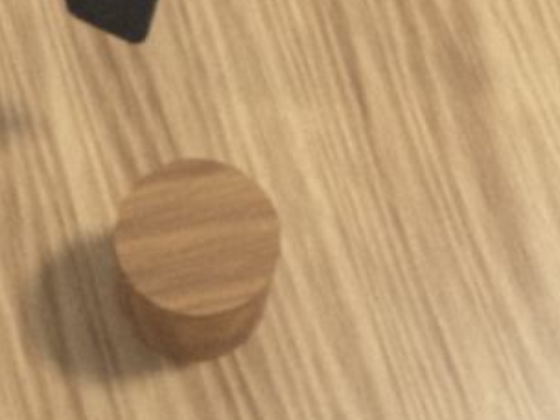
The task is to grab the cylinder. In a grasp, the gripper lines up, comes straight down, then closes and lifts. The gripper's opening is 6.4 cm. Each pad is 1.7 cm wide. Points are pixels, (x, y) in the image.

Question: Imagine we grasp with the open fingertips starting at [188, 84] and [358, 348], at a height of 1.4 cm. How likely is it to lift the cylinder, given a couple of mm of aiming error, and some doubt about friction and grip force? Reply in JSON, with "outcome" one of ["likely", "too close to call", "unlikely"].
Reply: {"outcome": "too close to call"}
